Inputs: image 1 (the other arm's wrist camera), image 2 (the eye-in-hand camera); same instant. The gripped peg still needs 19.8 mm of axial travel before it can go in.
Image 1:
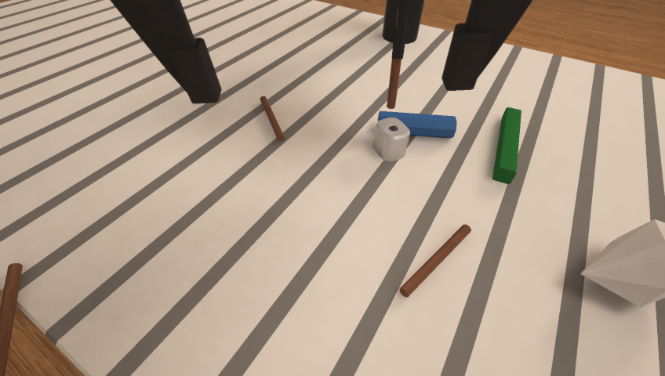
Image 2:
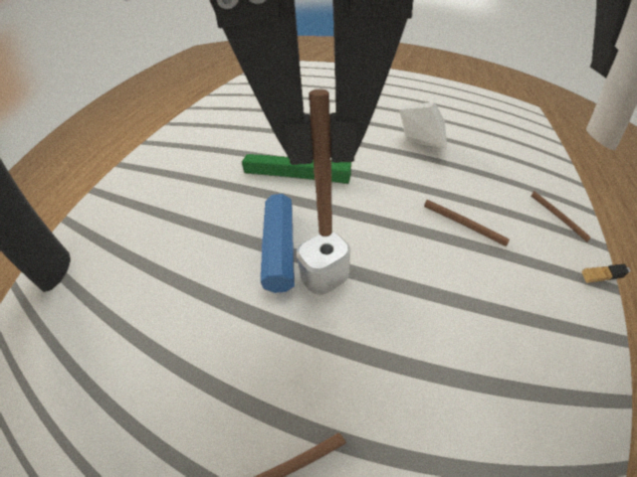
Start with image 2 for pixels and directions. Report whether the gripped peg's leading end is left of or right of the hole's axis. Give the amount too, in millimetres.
left, 0.2 mm

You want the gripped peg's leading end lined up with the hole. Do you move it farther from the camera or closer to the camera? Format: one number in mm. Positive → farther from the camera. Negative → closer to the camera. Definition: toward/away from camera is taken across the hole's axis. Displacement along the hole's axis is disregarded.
5.0

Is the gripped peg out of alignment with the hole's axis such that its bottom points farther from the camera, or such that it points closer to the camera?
farther

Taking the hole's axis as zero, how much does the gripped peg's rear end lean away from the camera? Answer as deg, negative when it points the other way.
-2
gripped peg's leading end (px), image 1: [390, 106]
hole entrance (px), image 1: [393, 127]
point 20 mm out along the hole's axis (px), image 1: [397, 107]
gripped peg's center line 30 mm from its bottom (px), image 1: [395, 71]
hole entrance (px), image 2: [326, 248]
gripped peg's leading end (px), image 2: [325, 232]
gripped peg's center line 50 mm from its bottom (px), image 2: [321, 147]
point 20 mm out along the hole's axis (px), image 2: [325, 224]
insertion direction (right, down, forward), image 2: [0.05, 0.64, 0.77]
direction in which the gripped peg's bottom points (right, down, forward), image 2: [0.05, 0.61, 0.79]
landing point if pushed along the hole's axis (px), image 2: [326, 256]
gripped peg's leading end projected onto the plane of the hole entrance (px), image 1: [387, 127]

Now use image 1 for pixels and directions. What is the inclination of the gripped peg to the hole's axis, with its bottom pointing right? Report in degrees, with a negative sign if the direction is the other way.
2

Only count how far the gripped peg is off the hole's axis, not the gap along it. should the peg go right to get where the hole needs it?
yes

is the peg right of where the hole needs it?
no
